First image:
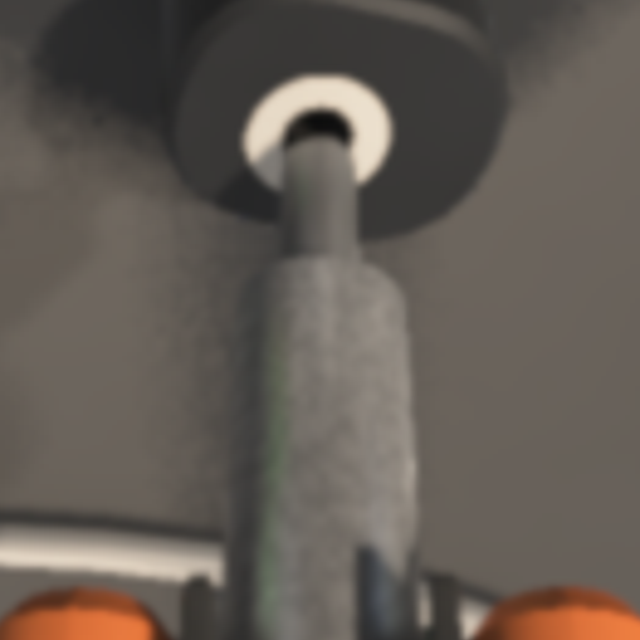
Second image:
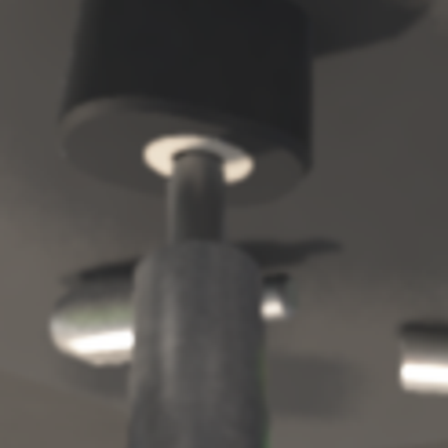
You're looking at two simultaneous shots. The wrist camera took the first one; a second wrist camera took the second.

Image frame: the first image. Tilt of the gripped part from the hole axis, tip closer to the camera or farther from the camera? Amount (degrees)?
closer, 12°
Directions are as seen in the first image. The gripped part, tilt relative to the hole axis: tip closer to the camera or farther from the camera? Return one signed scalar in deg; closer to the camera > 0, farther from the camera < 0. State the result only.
12
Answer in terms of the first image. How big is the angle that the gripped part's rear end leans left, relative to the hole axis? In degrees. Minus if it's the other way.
7
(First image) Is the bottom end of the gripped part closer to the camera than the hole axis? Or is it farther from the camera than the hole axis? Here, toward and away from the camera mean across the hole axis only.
farther
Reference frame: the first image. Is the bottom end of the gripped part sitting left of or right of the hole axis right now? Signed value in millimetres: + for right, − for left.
-0.1
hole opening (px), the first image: [317, 137]
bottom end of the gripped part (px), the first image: [318, 152]
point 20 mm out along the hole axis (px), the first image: [349, 392]
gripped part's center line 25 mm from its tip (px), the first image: [320, 558]
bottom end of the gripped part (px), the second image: [197, 163]
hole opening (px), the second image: [198, 160]
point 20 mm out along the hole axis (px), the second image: [177, 406]
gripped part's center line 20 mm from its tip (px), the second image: [198, 393]
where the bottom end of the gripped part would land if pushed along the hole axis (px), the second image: [198, 157]
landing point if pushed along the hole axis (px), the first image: [317, 145]
